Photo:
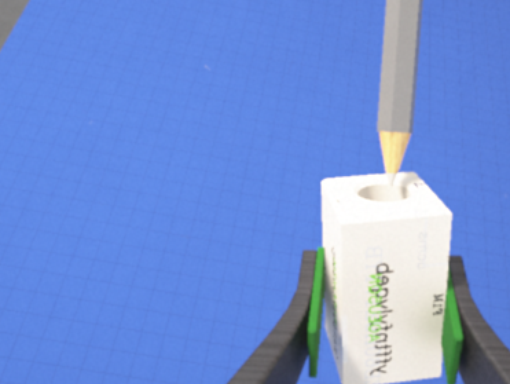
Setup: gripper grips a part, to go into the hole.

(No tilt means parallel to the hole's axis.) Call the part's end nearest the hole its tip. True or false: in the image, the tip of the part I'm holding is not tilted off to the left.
False
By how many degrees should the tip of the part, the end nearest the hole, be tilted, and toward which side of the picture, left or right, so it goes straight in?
3° to the right
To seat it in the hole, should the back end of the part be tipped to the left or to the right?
left
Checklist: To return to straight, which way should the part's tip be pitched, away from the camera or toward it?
The tip should be pitched 18° away from the camera.
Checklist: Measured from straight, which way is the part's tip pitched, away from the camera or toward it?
The tip is pitched 18° toward the camera.
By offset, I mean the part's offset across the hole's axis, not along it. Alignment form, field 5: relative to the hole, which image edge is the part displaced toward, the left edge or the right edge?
Right edge
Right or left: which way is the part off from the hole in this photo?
It's off to the right.
